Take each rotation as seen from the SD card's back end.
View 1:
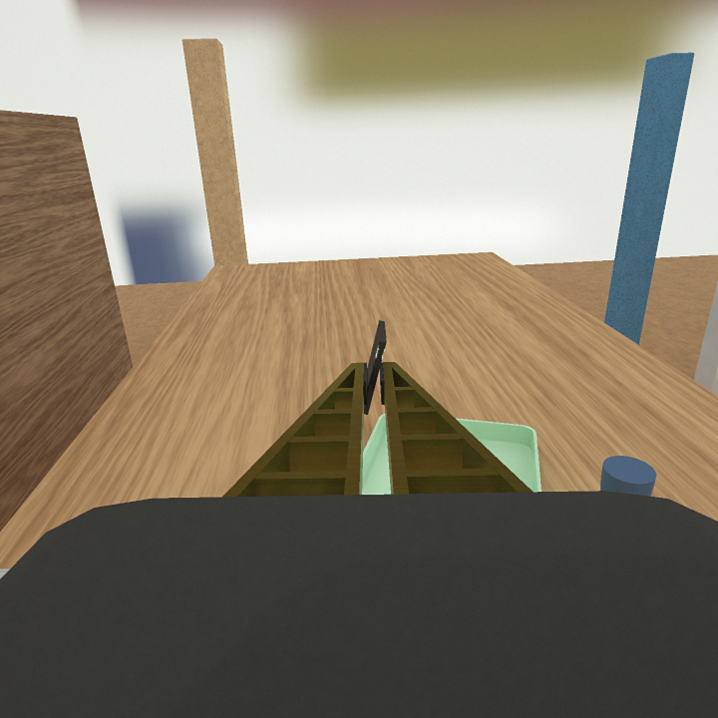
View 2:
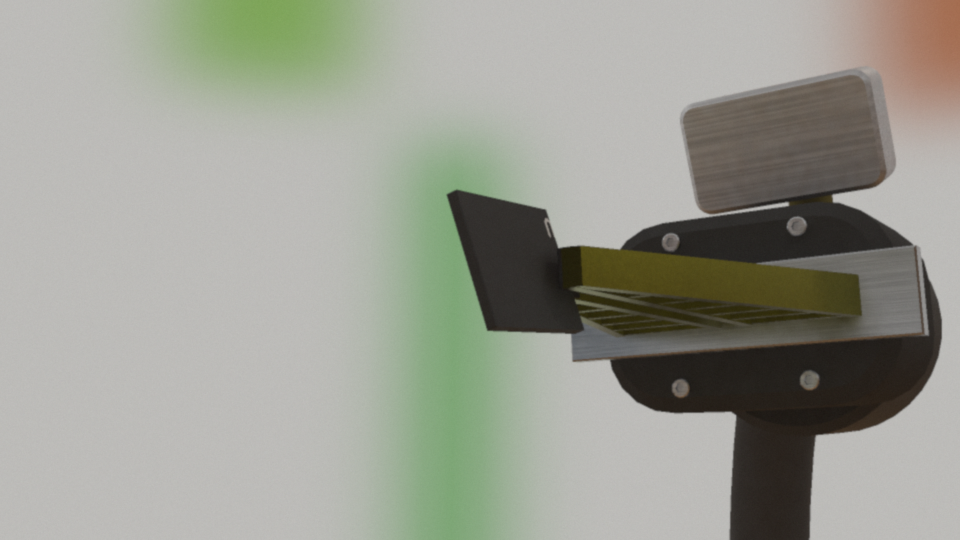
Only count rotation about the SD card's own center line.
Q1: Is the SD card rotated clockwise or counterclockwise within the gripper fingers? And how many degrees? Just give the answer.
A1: 15° clockwise
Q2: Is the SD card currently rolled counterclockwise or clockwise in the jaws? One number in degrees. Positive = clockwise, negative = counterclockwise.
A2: +15
